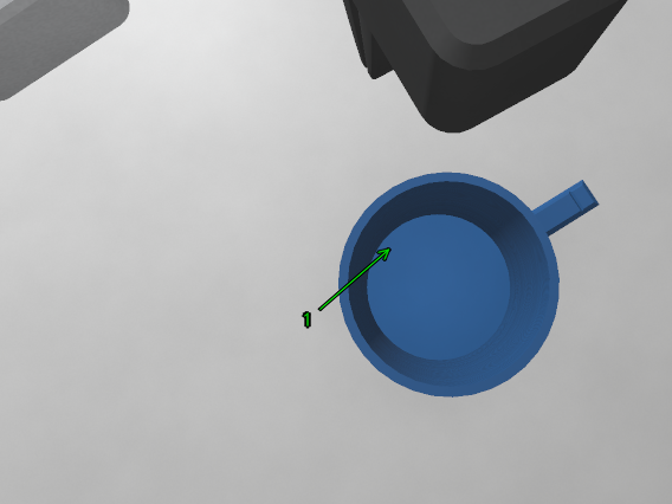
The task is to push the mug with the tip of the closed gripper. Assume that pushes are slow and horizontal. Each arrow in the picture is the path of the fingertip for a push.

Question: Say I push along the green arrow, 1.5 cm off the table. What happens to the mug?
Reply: It slides, and turns clockwise by about 15° (seen from above).
